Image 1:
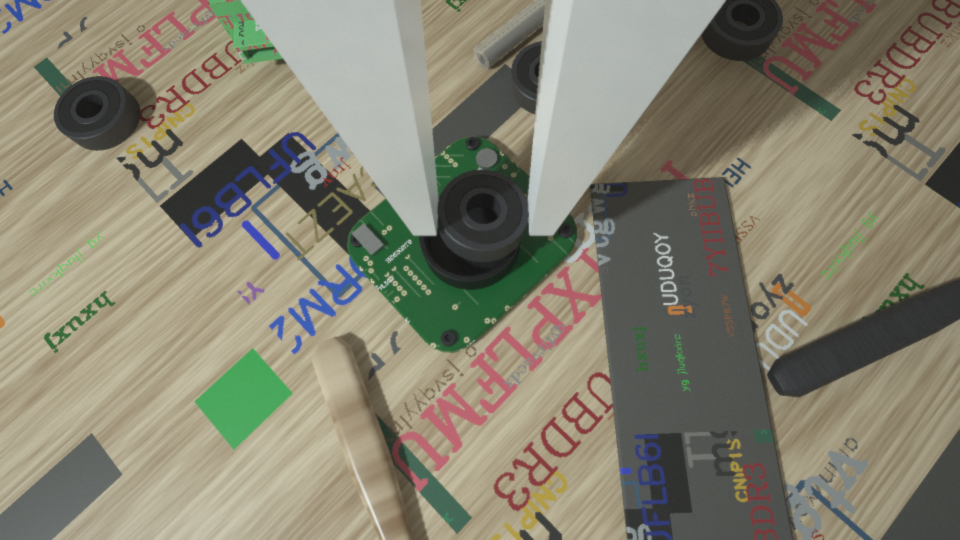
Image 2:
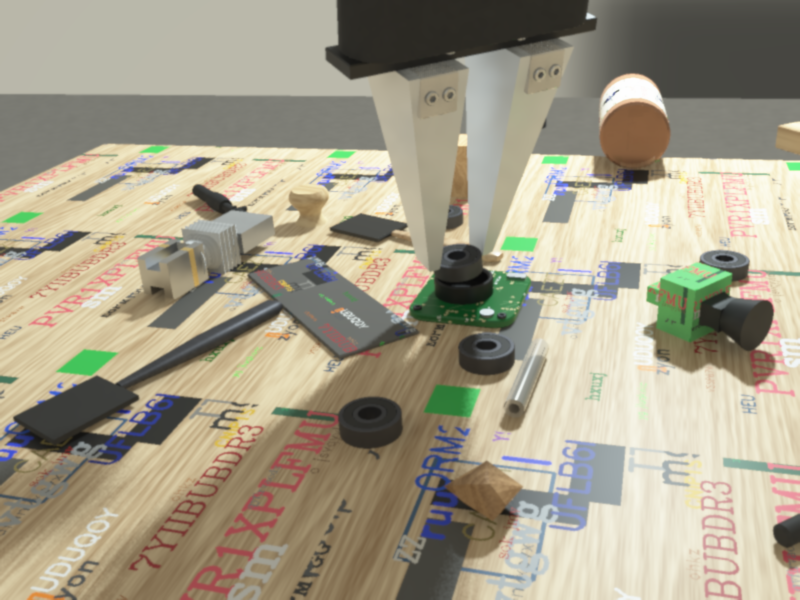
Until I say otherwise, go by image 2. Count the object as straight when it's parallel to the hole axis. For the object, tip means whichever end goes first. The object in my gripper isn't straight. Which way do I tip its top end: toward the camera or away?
Away from the camera.
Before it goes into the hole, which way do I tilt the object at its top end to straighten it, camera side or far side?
Far side
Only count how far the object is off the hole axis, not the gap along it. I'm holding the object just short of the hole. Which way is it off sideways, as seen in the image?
Left.
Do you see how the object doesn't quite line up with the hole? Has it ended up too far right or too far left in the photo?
It's ended up too far left.
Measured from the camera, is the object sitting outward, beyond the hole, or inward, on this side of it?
Inward
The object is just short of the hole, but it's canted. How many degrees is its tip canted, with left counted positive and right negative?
-4°
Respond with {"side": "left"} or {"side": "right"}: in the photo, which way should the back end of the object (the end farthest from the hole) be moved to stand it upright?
{"side": "right"}
